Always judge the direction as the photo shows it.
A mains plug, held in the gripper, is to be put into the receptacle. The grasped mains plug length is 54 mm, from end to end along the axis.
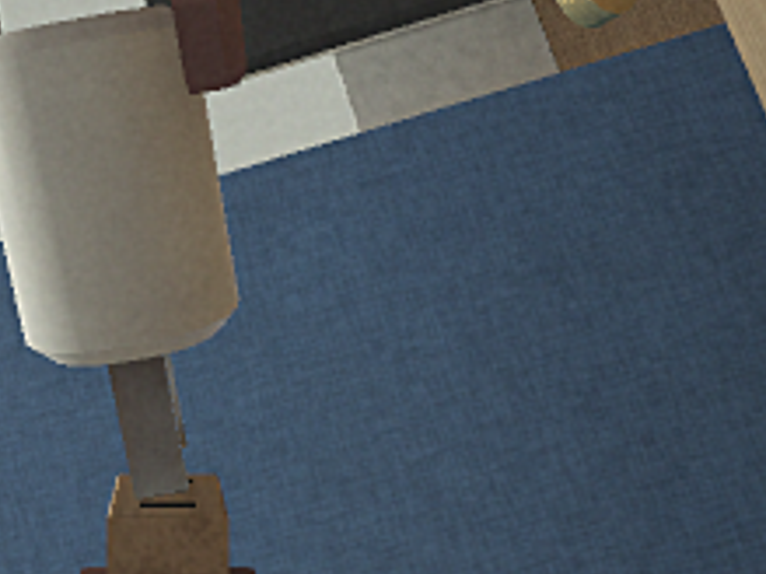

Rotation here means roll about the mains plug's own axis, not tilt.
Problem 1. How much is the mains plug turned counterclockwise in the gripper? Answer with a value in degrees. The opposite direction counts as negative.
25
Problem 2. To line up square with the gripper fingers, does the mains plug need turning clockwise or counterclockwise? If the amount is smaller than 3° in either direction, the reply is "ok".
clockwise
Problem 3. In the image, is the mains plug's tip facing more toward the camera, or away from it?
away
